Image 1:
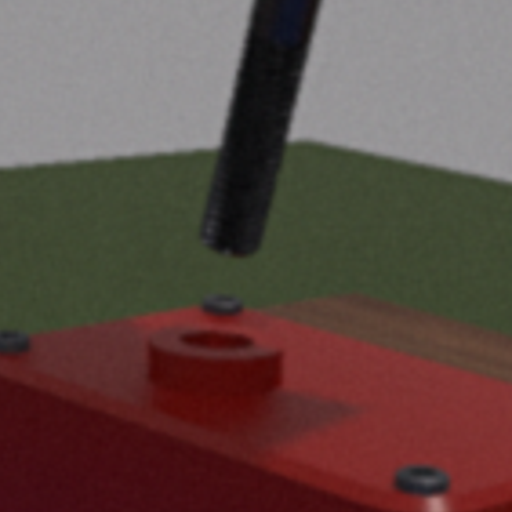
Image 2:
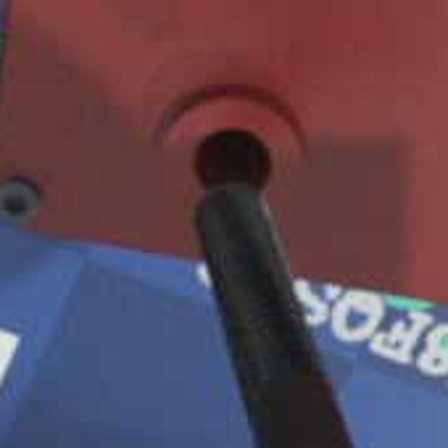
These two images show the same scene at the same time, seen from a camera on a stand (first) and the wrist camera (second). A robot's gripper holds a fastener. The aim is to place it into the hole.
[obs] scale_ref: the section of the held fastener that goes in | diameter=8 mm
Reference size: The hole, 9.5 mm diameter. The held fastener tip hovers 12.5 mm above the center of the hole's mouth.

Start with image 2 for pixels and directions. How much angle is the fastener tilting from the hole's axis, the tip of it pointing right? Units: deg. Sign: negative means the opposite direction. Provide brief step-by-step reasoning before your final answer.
Tip at (227, 211)
30 mm back along its center line: (296, 421)
If it were straight, that would be at (187, 386)
The difference has a component of 115.8 px right
At about 11.84 px/mm, that's 115.8 / 11.84 = 9.8 mm
Its back end leans asin(9.8 / 30) = 19° that way, so its tip points left
Answer: -19
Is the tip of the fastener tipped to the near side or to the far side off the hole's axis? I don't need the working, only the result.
Near side
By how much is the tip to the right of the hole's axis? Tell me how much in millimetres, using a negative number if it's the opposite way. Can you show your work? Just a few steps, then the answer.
Tip at (227, 211), hole at (232, 164)
Gap along the axis ≈ 12.5 mm
Pushed straight in, it lands at (239, 161)
Its miss has a component of 5.9 px right
Scale that way ≈ 8.38 px/mm
Offset = 5.9 / 8.38 = 0.7 mm
Answer: 0.7
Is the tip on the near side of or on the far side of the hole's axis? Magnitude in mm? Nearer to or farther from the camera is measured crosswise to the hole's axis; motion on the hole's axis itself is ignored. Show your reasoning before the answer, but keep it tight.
Image 2: tip at (227, 211), hole at (232, 164)
Image 1: tip at (229, 241), hole at (216, 340)
Let g be the gap along the axis, d the offset away from image 2's camera, and s the offset to the right in image 2
s ≈ 0.7 mm
In image 2 it looks 5.0 mm out along the axis: 0.45 g + 0.89 d - 0.01 s = 5.0
In image 1 it looks 12.1 mm out along the axis: 0.97 g - 0.17 d - 0.18 s = 12.1
Solving: g = 12.5 mm, d = -0.7 mm
Answer: Near side, 0.7 mm
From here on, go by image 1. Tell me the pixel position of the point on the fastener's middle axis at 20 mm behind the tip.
(264, 95)
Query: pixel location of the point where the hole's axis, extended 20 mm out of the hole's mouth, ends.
(225, 180)
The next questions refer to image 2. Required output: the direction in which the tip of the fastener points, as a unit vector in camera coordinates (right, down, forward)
[-0.32, -0.44, 0.84]
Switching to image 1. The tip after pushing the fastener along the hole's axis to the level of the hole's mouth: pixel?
(224, 340)
